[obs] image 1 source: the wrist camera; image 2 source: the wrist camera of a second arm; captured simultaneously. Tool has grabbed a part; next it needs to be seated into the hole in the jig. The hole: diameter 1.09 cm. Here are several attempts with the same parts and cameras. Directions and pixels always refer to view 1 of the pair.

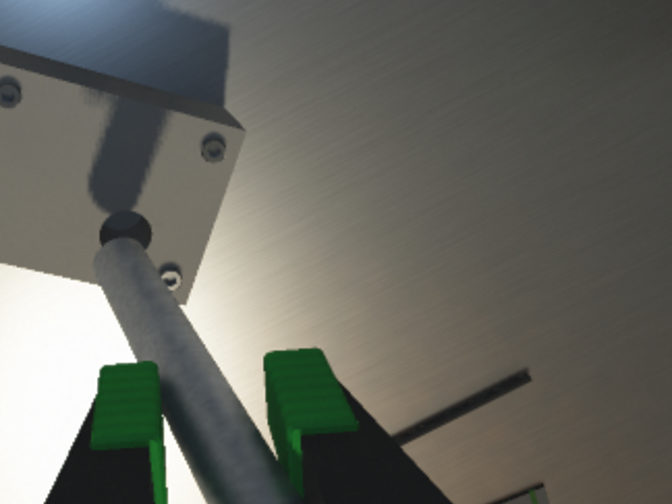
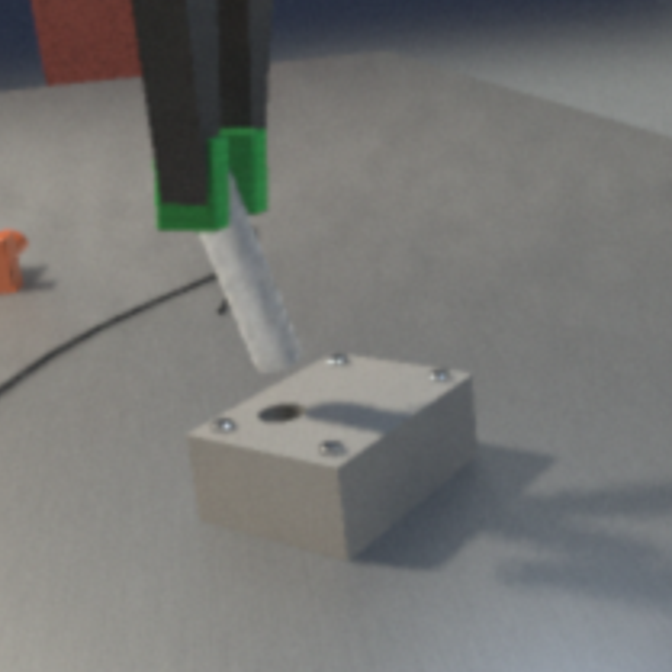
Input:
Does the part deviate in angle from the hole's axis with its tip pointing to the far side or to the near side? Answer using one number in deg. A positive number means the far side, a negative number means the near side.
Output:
-11
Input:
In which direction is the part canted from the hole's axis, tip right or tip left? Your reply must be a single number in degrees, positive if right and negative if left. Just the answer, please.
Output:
-12
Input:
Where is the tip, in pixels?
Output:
(119, 261)
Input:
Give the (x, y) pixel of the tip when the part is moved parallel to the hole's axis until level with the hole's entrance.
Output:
(114, 235)

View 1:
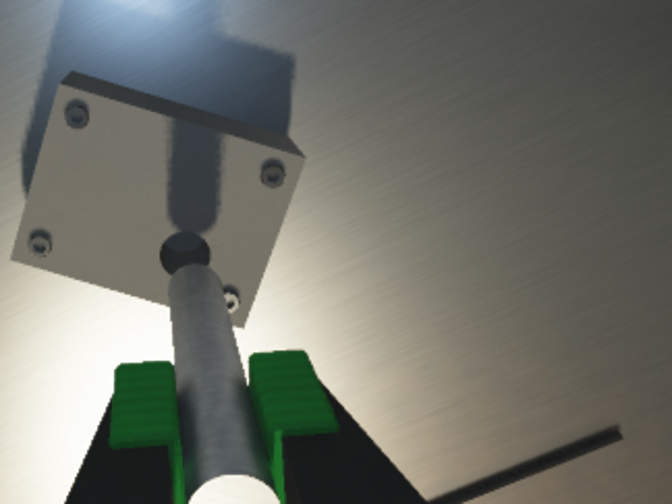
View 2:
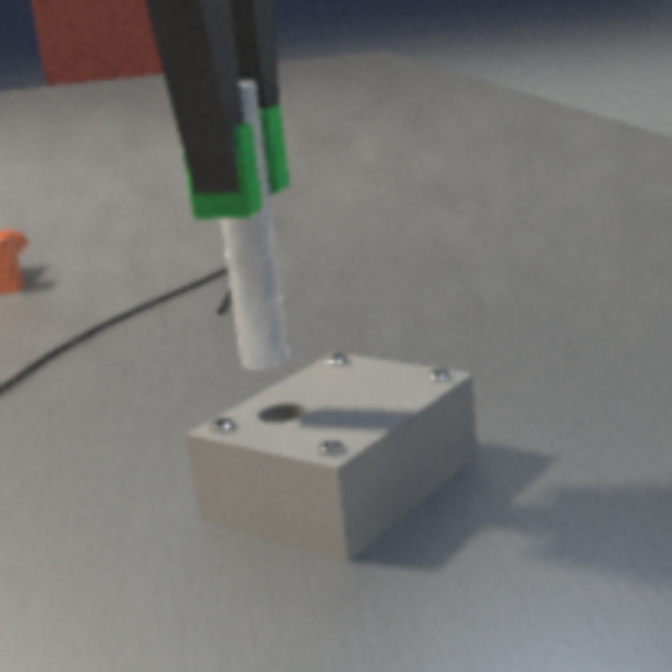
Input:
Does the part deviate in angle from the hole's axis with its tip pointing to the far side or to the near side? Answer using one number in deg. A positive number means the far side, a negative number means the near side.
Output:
0
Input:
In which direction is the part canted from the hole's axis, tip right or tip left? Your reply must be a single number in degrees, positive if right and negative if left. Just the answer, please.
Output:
-2
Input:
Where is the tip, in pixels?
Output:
(194, 289)
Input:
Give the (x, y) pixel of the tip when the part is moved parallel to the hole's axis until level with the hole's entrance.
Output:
(192, 262)

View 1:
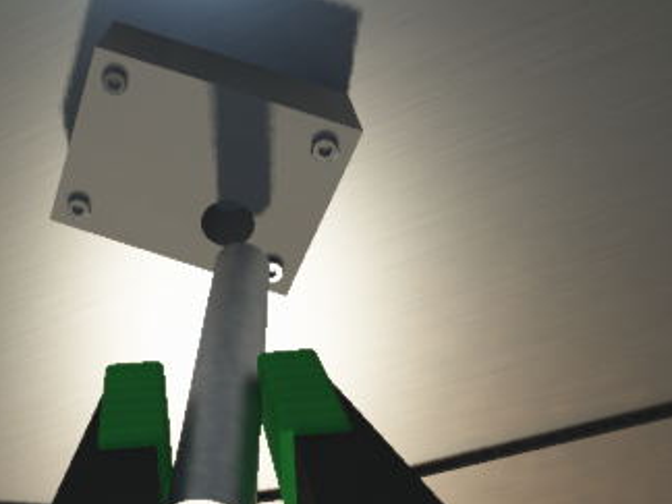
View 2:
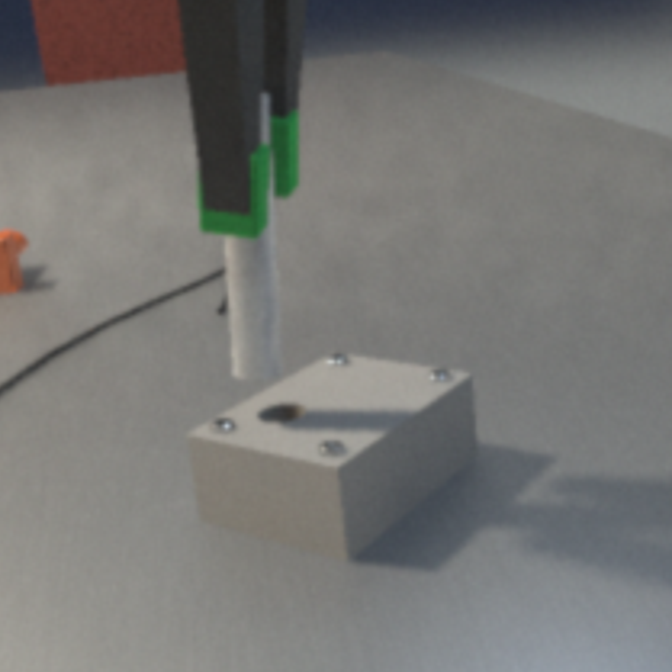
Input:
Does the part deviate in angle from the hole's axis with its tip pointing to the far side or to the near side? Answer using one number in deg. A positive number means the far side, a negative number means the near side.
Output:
3
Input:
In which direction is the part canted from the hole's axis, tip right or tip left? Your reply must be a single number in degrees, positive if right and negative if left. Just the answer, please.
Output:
4
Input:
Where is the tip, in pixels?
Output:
(242, 266)
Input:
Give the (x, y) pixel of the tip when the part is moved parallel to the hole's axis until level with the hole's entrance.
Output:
(242, 237)

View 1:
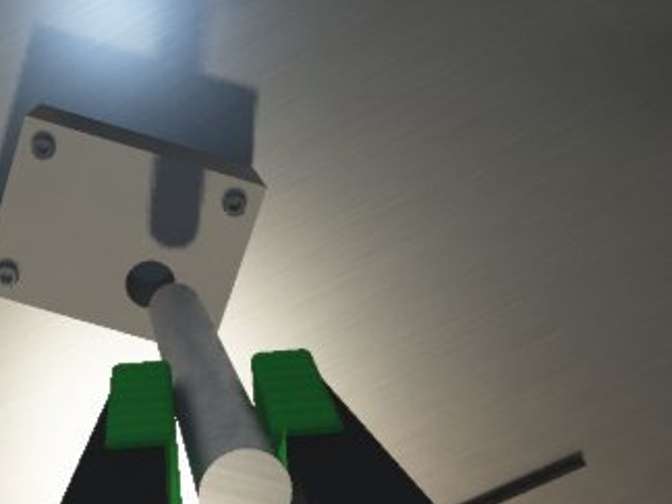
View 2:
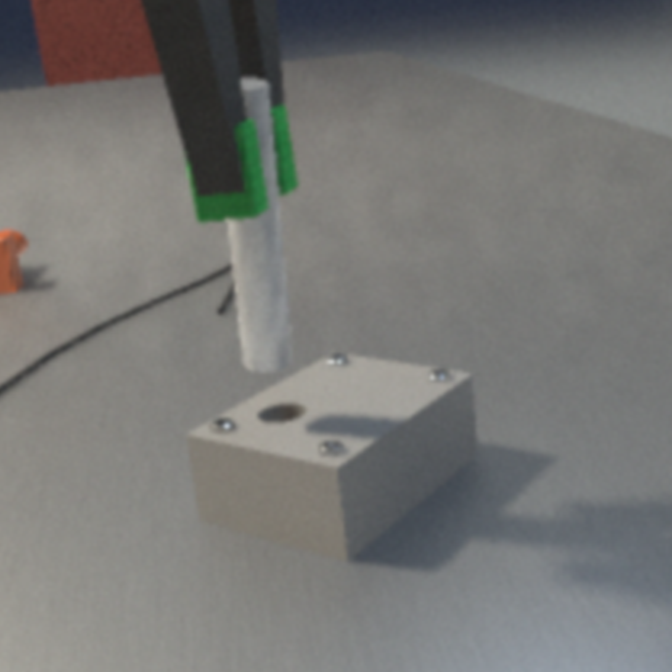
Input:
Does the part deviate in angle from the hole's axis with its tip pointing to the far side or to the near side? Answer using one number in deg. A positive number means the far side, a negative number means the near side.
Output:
4
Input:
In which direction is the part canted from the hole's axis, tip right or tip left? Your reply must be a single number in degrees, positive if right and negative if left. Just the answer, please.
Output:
-5
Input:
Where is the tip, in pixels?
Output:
(175, 309)
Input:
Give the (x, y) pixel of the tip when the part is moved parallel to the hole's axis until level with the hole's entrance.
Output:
(172, 282)

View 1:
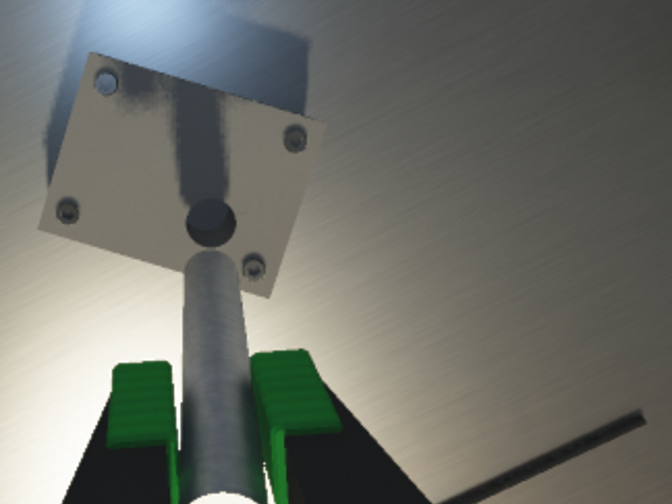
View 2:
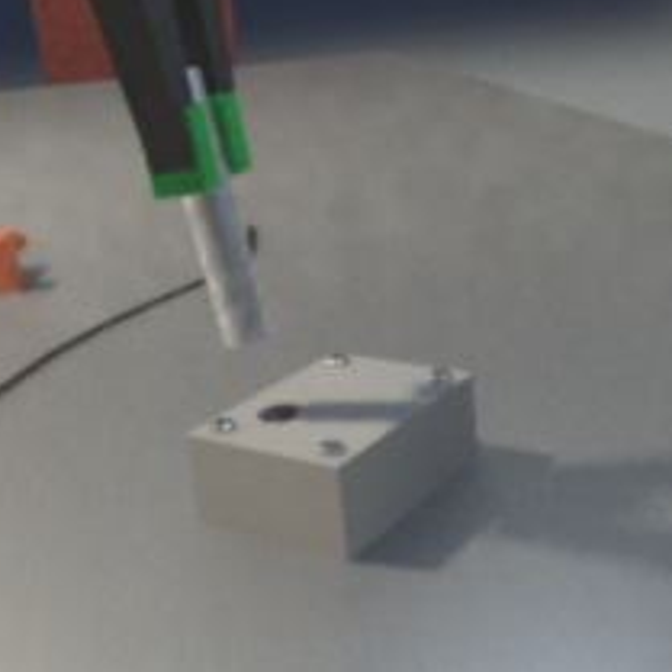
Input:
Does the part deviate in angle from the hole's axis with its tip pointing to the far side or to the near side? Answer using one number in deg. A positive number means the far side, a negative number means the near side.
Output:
-9
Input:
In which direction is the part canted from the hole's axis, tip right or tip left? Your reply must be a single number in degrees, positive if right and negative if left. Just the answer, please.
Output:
7
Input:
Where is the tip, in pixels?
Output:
(210, 274)
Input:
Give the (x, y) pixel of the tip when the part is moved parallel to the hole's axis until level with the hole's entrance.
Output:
(203, 250)
